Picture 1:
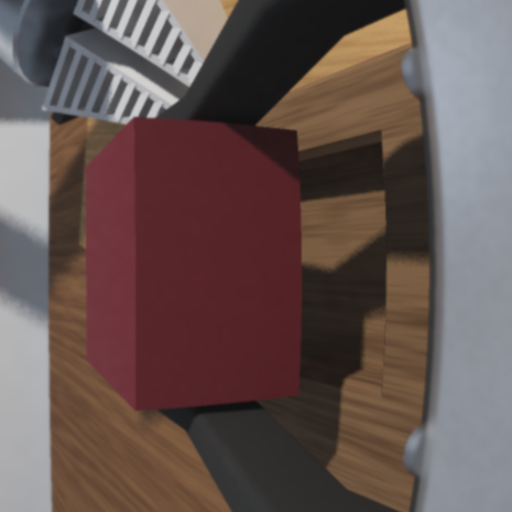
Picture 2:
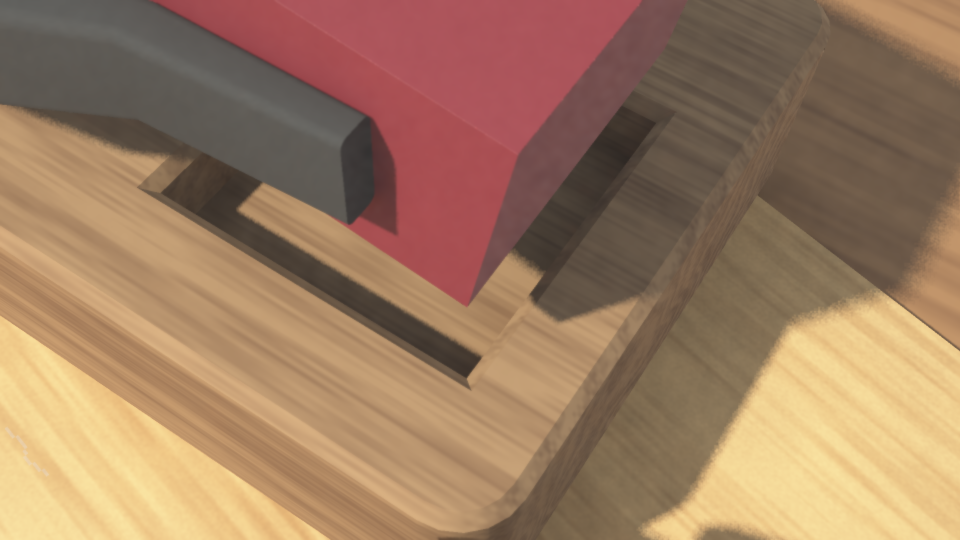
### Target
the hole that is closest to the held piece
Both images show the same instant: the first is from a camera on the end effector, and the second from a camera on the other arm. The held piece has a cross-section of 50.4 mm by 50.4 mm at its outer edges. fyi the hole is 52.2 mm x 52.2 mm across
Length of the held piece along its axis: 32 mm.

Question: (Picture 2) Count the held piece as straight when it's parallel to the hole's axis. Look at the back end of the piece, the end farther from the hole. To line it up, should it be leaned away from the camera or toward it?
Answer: Away

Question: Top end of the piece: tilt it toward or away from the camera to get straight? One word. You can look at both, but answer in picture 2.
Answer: away

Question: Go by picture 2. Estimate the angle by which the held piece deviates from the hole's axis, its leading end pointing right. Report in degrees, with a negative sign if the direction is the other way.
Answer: -7

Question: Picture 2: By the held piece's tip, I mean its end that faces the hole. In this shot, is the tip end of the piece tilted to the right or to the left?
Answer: It's tilted to the left.

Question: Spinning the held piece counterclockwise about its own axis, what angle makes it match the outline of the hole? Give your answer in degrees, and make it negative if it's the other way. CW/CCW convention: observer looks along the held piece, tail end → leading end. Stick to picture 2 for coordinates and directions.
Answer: 0
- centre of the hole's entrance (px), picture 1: [302, 264]
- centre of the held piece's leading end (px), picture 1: [244, 262]
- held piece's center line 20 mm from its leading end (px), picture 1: [161, 263]
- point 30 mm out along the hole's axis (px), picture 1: [197, 264]
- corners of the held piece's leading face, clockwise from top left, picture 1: [202, 171], [297, 130], [298, 395], [203, 355]
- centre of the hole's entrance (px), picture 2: [416, 148]
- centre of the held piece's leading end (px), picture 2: [413, 66]
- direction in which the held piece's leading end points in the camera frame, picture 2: [-0.16, 0.47, 0.87]
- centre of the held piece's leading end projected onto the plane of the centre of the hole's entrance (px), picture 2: [414, 149]
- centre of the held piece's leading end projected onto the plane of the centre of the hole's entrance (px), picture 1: [302, 262]
